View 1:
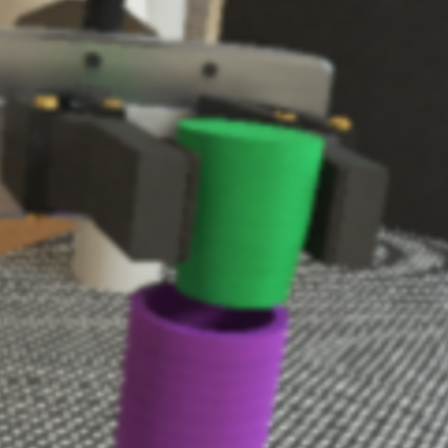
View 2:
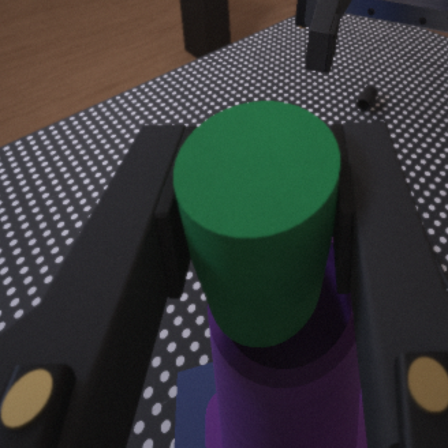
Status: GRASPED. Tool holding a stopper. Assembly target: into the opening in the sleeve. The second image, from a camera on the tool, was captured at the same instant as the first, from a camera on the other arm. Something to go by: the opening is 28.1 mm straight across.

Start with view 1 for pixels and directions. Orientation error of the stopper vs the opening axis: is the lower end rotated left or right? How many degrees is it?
Right, 1.2 deg
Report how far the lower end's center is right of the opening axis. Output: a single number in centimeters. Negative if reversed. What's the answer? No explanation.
0.40
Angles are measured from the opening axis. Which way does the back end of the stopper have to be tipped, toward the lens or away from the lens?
Toward the lens
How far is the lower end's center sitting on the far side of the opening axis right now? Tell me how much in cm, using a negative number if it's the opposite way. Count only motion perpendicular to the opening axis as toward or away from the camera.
0.22
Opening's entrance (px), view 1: (209, 306)
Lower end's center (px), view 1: (231, 289)
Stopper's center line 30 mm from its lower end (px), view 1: (248, 148)
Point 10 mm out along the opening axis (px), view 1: (216, 261)
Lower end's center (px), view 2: (265, 277)
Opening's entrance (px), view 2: (287, 286)
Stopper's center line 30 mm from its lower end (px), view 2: (259, 171)
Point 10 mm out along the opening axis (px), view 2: (286, 252)
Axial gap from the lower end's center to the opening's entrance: 0.36 cm
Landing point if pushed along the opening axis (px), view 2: (266, 289)
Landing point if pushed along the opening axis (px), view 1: (229, 305)
